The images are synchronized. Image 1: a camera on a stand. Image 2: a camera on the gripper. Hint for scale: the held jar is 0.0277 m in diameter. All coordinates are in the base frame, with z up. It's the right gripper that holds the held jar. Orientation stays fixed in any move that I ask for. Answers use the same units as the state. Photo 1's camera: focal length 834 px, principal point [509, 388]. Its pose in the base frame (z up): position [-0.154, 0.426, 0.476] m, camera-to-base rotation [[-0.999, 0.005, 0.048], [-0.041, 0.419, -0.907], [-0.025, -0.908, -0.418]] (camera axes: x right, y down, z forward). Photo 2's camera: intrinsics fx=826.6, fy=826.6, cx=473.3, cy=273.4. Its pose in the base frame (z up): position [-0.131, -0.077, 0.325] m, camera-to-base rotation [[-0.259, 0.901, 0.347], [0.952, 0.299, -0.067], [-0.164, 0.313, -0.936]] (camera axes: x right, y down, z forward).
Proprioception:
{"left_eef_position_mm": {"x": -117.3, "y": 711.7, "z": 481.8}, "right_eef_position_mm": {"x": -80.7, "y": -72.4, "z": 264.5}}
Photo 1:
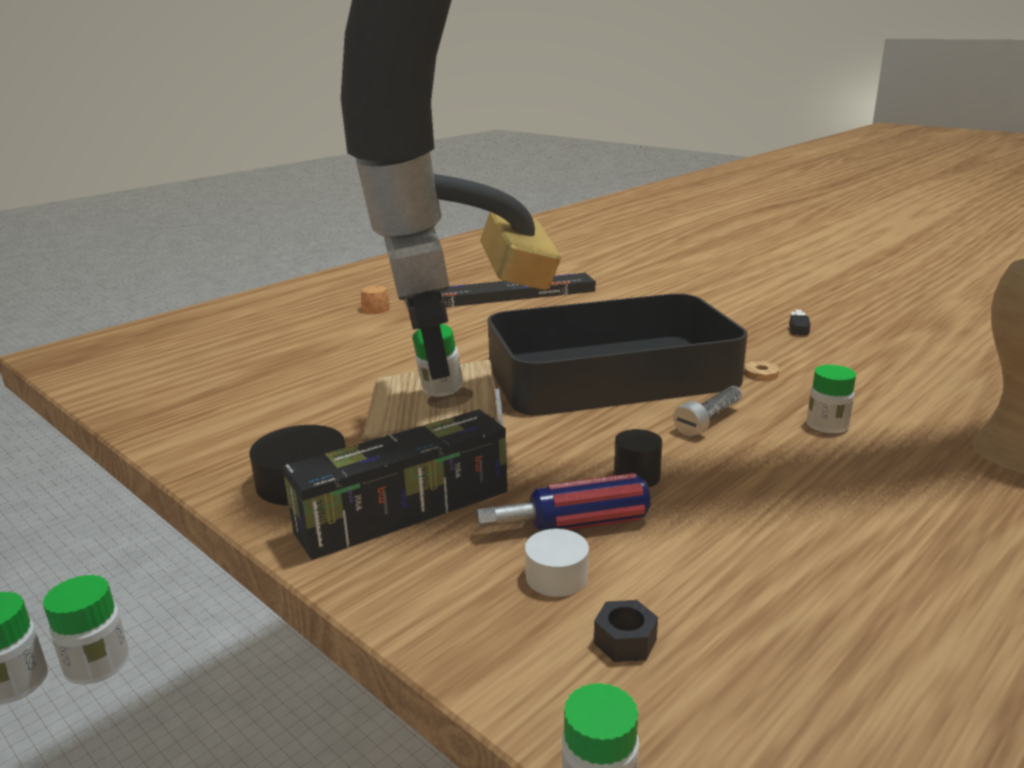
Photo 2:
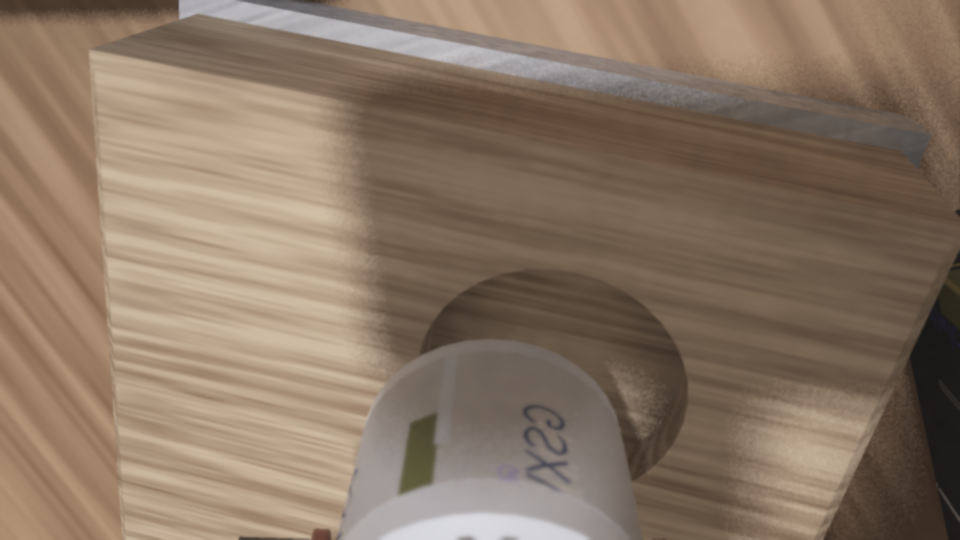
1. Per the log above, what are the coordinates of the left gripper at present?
{"x": -117.3, "y": 711.7, "z": 481.8}
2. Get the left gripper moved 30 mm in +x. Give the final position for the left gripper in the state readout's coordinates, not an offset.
{"x": -87.3, "y": 711.7, "z": 481.8}
